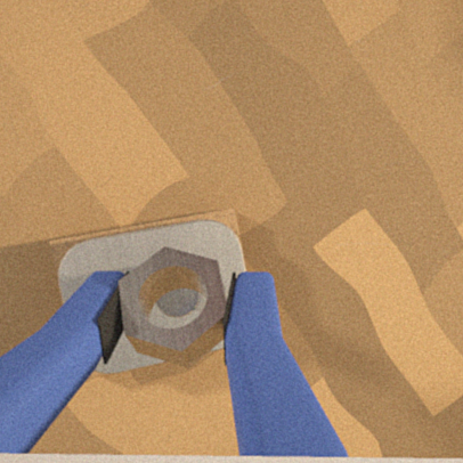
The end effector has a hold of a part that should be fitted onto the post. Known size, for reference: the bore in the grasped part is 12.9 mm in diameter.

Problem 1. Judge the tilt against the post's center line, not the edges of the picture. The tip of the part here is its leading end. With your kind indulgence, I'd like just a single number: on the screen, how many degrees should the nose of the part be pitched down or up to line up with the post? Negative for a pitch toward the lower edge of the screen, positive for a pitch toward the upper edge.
+32°

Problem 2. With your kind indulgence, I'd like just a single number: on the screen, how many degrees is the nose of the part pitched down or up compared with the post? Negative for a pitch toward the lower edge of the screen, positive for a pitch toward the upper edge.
-32°

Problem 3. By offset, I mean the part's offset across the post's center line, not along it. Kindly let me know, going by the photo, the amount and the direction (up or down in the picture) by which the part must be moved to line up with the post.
Up, 1.3 mm

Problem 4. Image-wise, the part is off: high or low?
Low

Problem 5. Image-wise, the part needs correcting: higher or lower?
Higher

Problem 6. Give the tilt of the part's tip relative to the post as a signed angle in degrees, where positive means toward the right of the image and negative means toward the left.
+11°

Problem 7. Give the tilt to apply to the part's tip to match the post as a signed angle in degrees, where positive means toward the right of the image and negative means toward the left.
-11°
